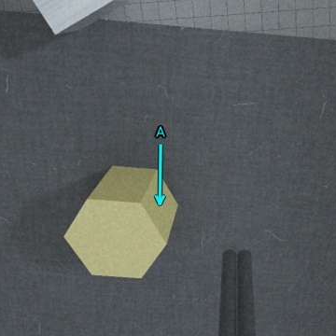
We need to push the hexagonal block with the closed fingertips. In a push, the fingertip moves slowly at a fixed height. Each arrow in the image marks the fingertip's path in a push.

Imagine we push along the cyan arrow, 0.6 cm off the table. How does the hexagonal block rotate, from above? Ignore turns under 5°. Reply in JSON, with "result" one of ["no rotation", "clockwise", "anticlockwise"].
{"result": "clockwise"}

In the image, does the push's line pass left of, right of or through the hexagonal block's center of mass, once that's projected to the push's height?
Right of it

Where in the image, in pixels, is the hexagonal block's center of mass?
(126, 219)

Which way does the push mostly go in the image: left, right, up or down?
down
